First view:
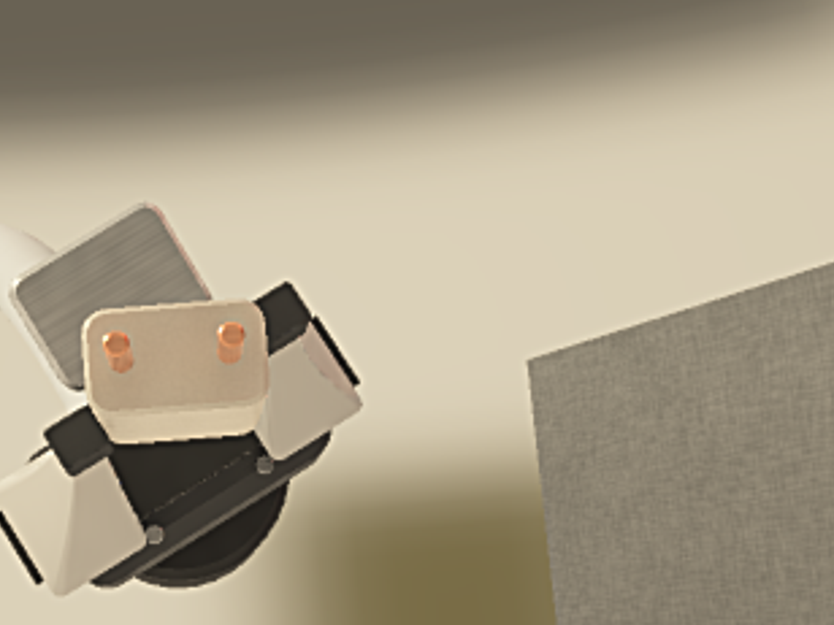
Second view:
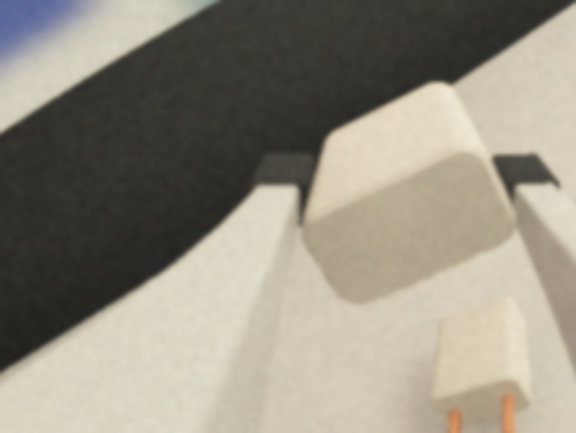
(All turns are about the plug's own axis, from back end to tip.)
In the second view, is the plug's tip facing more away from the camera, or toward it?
away
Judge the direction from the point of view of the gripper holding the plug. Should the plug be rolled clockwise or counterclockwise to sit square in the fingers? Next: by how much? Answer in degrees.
clockwise, 27.6 deg
